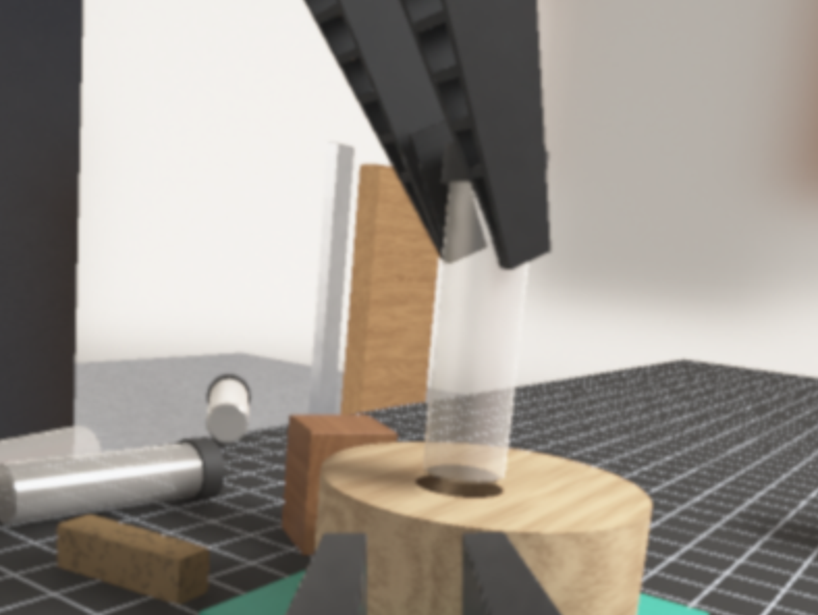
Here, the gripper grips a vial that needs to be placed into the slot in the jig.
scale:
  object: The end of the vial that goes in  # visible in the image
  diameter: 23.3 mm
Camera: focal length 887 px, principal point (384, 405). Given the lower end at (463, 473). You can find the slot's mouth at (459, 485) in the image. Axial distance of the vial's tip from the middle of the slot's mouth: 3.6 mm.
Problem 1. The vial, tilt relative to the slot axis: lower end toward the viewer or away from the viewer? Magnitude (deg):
0 degrees
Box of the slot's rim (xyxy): [415, 474, 503, 498]
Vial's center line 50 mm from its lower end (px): (481, 297)
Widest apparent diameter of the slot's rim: 89 px
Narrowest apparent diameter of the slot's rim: 23 px
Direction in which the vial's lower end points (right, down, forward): [-0.08, 0.98, 0.17]
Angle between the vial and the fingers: 26 degrees
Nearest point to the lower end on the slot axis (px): (460, 473)
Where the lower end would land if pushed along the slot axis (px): (462, 485)
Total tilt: 0 degrees
